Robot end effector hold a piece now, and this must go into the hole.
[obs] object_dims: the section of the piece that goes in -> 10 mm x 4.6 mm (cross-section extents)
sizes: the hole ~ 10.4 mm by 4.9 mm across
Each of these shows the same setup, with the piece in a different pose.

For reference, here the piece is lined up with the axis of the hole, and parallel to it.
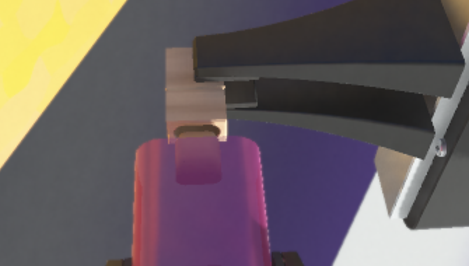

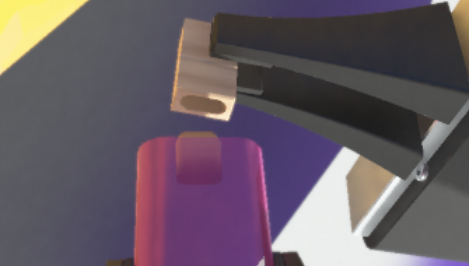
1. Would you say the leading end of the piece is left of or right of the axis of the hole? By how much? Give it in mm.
0 mm

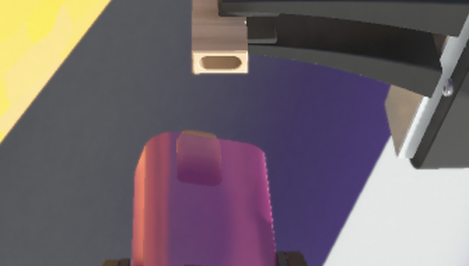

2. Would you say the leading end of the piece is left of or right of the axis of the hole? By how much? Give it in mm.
5 mm left

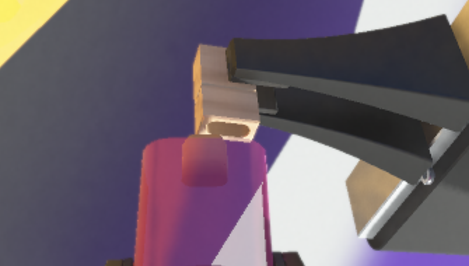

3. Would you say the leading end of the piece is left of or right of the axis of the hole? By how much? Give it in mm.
5 mm left

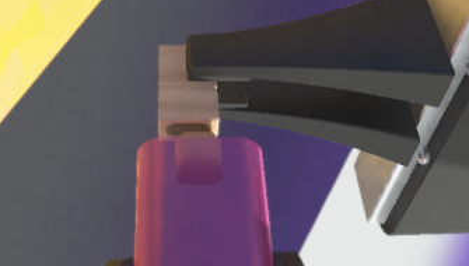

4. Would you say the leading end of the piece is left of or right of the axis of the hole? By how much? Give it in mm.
2 mm right

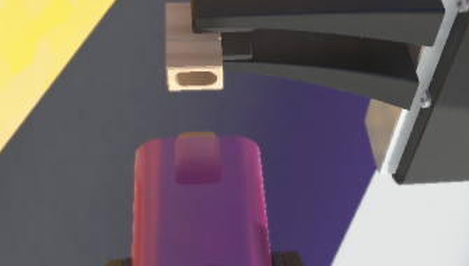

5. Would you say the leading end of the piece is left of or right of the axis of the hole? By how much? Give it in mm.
0 mm
